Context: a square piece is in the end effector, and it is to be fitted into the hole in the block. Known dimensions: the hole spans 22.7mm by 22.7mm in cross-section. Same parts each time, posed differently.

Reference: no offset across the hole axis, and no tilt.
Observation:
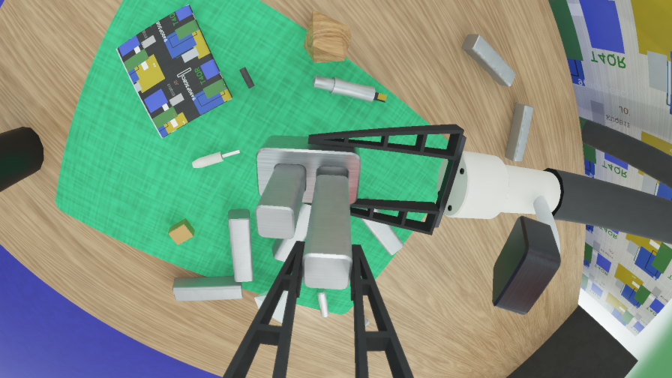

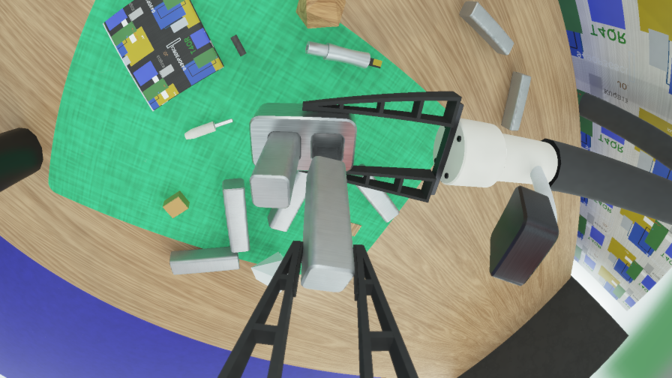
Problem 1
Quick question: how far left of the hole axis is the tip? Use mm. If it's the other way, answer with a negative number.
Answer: 0.5
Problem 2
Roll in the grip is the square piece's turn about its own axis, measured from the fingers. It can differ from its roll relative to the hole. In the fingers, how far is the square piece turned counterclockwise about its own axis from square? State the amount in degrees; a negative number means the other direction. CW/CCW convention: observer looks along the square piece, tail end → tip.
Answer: -15
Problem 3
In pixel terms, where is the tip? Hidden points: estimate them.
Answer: [325, 170]
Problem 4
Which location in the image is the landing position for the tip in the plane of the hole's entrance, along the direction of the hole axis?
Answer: [326, 155]

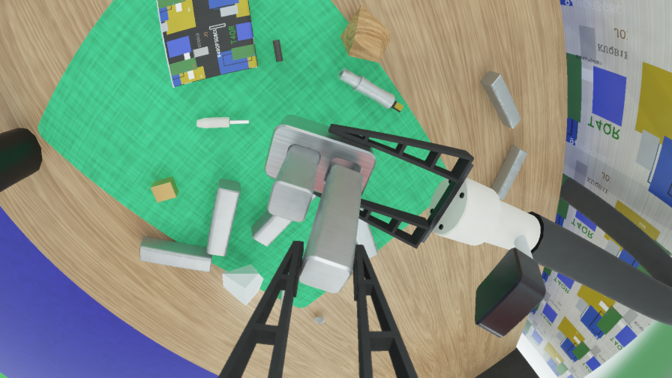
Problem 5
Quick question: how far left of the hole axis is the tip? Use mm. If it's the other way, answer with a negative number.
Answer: -0.8
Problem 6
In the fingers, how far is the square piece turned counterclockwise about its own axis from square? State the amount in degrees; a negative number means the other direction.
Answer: -16
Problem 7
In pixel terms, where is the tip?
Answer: [343, 181]
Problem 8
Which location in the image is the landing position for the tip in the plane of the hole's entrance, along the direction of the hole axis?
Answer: [343, 172]

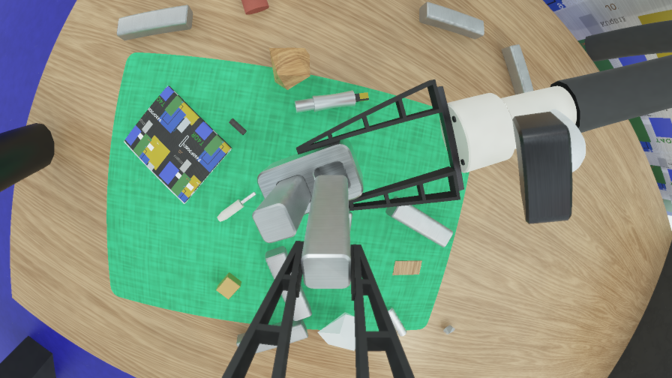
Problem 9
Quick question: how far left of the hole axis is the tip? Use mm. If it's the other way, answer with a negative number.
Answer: -1.8
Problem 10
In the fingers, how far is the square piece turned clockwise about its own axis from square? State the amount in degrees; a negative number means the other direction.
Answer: -5
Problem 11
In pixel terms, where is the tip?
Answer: [331, 189]
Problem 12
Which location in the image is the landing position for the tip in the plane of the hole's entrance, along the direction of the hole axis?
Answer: [333, 182]
